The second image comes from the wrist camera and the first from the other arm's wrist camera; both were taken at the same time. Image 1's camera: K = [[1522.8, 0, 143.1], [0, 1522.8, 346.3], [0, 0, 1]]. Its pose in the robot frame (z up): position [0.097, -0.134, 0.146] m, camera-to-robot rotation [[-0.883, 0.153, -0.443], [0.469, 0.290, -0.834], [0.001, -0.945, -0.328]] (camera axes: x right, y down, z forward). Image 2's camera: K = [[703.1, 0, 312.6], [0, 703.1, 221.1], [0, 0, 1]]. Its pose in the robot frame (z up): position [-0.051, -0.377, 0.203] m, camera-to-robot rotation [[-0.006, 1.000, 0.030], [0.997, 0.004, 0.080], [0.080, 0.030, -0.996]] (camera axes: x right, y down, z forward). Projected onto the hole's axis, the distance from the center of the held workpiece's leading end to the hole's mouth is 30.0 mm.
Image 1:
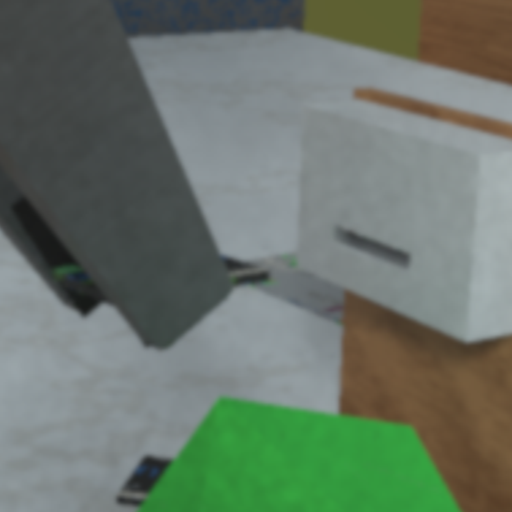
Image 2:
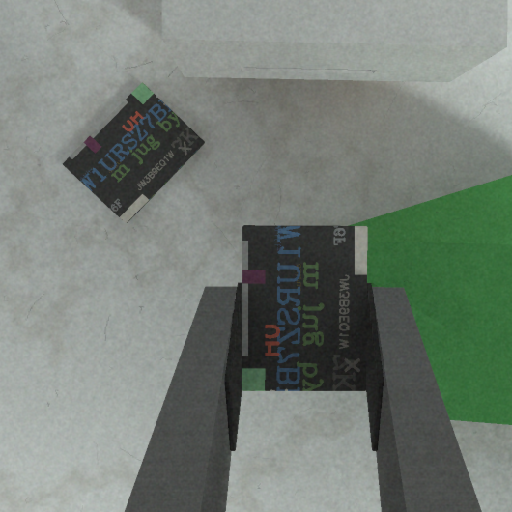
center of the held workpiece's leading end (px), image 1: (235, 263)
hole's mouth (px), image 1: (368, 247)
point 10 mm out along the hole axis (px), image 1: (326, 254)
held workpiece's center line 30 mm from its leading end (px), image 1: (90, 285)
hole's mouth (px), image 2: (308, 70)
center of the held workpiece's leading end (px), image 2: (305, 225)
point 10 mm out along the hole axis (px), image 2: (308, 122)
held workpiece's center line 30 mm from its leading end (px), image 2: (304, 379)
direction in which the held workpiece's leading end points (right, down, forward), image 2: [0.01, -1.00, -0.03]
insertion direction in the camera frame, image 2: [0.01, -1.00, -0.03]
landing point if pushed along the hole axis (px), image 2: (305, 69)
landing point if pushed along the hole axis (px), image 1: (367, 243)
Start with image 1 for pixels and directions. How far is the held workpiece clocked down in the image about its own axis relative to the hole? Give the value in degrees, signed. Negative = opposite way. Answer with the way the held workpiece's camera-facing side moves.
-4
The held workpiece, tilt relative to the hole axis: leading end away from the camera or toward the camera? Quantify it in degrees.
0°
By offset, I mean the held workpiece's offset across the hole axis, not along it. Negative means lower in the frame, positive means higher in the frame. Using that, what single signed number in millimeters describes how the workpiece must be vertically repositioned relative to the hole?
-1 mm
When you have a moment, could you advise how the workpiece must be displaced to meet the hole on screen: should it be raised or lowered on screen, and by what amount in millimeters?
Lowered, 1 mm
